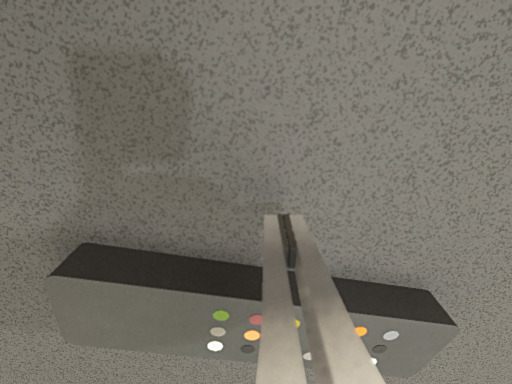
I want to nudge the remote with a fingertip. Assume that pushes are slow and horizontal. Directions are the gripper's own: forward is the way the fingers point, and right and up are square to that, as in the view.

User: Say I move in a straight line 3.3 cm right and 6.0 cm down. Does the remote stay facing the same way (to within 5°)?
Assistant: No.
